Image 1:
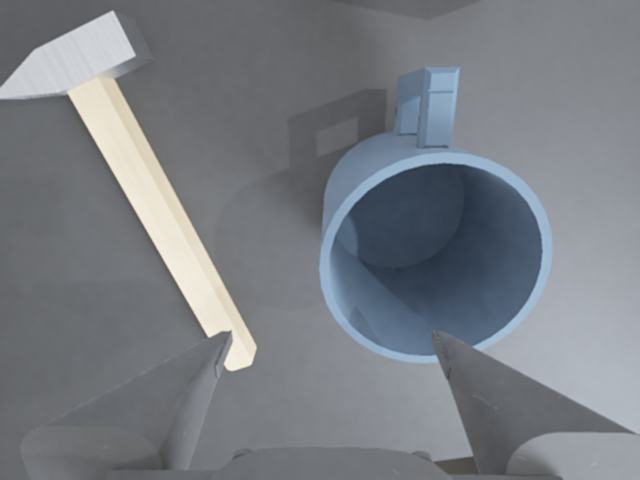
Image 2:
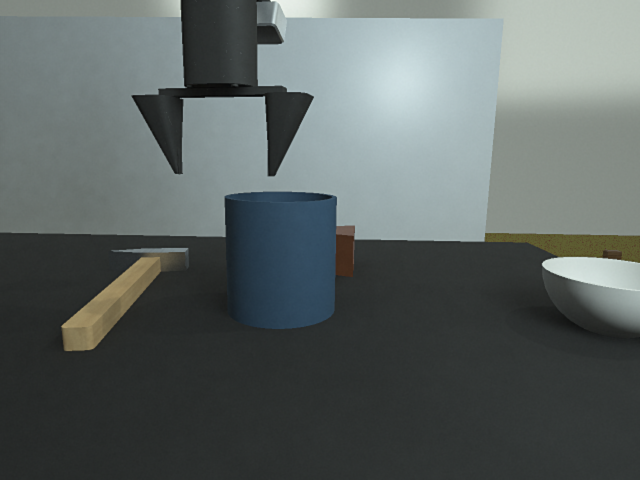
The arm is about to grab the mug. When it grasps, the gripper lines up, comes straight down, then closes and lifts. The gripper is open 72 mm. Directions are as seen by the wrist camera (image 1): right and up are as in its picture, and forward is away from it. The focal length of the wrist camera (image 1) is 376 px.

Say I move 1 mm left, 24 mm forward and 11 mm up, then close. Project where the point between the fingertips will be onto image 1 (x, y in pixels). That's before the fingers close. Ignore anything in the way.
(327, 295)

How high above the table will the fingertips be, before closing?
82 mm

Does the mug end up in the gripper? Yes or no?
Yes

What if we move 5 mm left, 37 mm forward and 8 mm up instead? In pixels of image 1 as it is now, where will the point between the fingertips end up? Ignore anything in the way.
(317, 298)

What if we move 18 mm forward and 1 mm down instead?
(330, 327)

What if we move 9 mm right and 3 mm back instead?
(358, 338)

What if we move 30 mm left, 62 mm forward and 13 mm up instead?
(270, 282)

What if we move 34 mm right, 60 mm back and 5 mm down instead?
(508, 436)

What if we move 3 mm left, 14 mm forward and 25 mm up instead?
(322, 265)

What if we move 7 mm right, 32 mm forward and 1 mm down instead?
(345, 319)

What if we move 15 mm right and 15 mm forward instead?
(368, 326)
